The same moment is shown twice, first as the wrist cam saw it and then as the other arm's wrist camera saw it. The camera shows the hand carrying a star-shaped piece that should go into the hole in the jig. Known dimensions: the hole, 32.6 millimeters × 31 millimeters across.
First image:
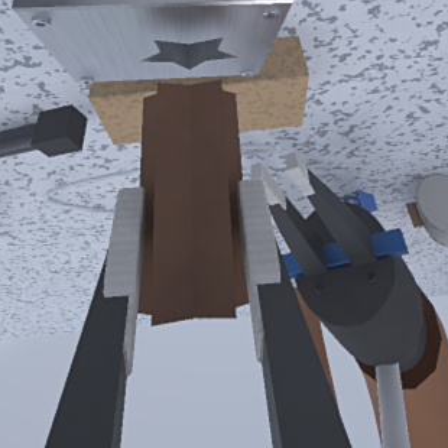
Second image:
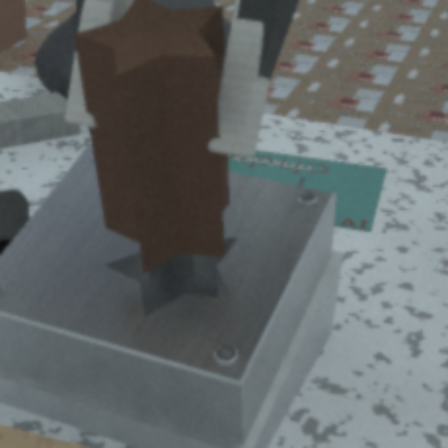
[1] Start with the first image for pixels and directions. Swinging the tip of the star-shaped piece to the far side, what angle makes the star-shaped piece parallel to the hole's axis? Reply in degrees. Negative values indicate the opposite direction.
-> 0
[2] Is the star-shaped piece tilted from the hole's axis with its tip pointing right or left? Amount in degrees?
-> 0 degrees
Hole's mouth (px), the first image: (189, 54)
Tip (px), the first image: (189, 91)
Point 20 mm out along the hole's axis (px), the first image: (190, 122)
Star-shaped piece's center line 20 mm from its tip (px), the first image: (191, 168)
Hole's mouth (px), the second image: (175, 266)
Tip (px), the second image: (172, 228)
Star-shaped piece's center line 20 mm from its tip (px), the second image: (165, 156)
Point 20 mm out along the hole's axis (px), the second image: (169, 199)
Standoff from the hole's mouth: 11 mm
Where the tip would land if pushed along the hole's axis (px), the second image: (175, 266)
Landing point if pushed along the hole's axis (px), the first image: (189, 54)
